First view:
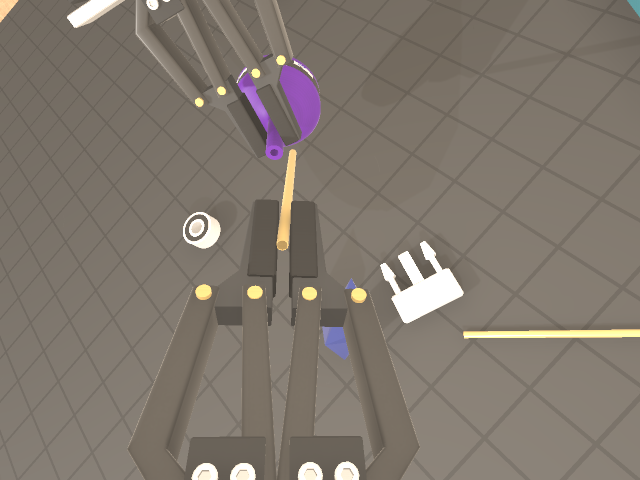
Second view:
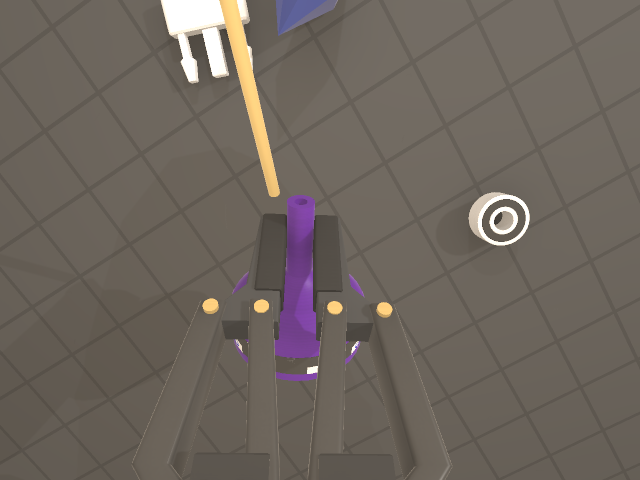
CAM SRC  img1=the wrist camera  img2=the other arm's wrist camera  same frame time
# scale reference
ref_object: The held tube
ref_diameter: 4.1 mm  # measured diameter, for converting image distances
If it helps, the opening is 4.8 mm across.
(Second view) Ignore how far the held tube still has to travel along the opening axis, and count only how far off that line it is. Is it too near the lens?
No

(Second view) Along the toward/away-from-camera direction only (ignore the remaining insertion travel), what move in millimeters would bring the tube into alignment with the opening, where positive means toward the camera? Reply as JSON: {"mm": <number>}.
{"mm": 4.7}
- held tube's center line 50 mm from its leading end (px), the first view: (289, 183)
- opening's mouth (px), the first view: (274, 152)
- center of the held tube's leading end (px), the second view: (274, 193)
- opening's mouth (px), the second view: (301, 201)

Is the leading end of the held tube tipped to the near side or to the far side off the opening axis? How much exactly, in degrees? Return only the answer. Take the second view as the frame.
far side, 17.7°

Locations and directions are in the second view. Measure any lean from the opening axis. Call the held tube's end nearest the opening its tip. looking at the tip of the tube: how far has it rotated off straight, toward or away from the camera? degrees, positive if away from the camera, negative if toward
+17.7°
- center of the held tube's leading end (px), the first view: (292, 152)

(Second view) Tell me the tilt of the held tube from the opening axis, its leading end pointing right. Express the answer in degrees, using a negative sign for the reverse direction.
8.4

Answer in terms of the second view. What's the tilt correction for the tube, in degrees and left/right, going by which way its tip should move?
8.4° left
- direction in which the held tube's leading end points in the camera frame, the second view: [0.09, 0.60, 0.80]
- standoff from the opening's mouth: 0.0008 m
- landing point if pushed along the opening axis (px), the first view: (292, 151)
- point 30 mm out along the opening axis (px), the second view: (303, 117)
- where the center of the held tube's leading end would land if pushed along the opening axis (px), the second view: (274, 195)
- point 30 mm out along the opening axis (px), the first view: (272, 186)

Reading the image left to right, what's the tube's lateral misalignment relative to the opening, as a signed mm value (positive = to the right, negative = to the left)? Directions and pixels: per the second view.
-9.6 mm
